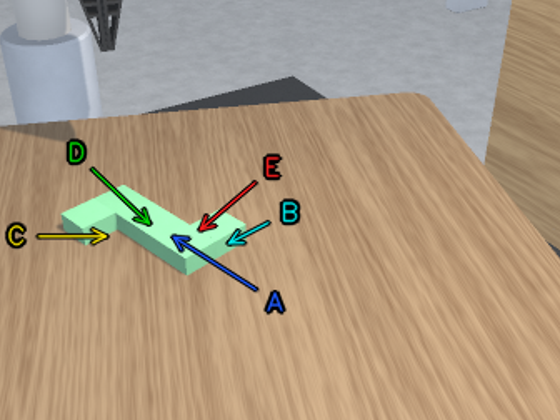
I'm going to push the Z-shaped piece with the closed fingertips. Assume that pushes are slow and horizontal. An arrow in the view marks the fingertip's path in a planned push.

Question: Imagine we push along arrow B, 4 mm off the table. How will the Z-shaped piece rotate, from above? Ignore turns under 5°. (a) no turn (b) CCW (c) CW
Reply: c
